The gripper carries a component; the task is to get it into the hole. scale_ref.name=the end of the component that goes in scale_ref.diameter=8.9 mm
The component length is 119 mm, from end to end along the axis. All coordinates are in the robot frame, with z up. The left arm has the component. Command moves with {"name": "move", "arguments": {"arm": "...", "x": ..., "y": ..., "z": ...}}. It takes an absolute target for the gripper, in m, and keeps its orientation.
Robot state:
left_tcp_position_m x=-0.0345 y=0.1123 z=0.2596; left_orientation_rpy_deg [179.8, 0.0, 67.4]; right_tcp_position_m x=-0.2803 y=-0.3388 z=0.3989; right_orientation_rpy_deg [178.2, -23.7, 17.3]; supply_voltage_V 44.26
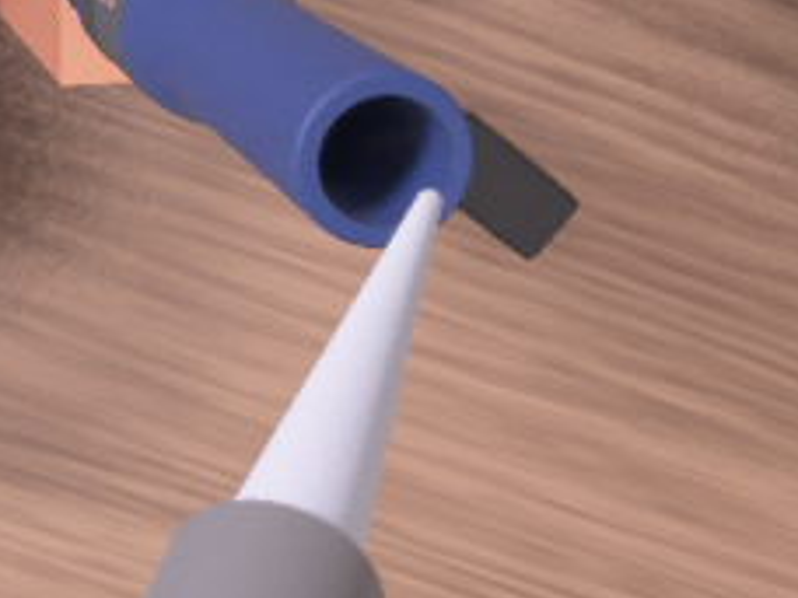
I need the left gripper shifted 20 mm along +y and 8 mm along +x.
{"name": "move", "arguments": {"arm": "left", "x": -0.0265, "y": 0.1323, "z": 0.2596}}
